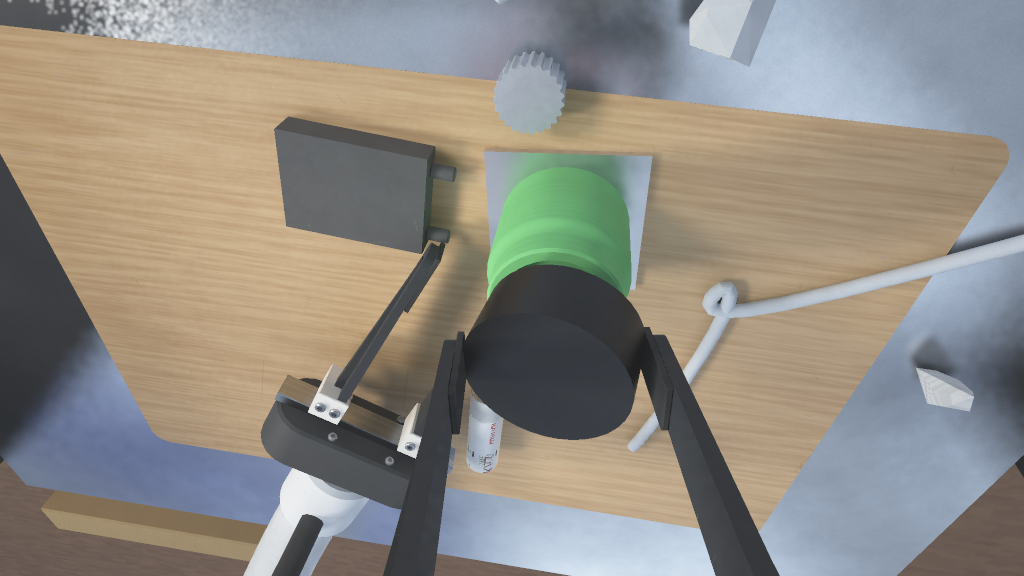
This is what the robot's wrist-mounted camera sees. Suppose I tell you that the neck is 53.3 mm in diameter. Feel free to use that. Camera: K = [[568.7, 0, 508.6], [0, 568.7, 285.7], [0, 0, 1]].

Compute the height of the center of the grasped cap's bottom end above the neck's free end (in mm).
14 mm

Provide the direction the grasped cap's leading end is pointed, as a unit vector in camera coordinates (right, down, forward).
[0.32, -0.61, 0.73]

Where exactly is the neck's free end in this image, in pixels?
(554, 306)

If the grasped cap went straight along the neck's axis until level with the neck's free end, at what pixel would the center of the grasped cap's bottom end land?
(565, 304)

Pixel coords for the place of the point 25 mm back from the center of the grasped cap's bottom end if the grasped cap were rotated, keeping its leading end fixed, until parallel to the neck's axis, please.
(558, 382)

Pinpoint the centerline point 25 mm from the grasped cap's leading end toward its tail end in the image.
(544, 380)

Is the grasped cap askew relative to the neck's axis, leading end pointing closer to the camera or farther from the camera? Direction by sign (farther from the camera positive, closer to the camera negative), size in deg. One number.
-1

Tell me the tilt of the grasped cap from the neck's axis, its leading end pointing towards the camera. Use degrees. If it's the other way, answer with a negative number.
+1

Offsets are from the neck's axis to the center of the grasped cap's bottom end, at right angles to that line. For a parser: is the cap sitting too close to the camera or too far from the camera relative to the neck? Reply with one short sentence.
It is too close to the camera.

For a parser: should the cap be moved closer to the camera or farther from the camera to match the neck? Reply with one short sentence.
It should be moved farther from the camera.

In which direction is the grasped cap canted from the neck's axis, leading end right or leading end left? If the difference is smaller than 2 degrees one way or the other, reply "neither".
right

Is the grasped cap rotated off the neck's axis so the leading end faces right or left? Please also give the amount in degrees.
right, 11 degrees

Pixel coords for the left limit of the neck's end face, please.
(489, 299)

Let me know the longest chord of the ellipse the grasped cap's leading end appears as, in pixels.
164 px

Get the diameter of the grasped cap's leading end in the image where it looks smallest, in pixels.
115 px

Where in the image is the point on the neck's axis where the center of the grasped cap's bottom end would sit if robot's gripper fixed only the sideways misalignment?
(551, 332)

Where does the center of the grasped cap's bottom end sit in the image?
(563, 330)

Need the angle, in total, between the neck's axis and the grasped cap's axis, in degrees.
11 degrees
